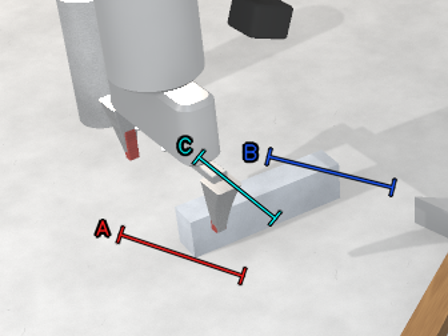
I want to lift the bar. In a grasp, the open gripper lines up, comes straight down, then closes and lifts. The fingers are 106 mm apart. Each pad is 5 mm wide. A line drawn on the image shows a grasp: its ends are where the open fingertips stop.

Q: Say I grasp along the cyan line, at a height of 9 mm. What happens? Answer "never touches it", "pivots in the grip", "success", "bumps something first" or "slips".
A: success
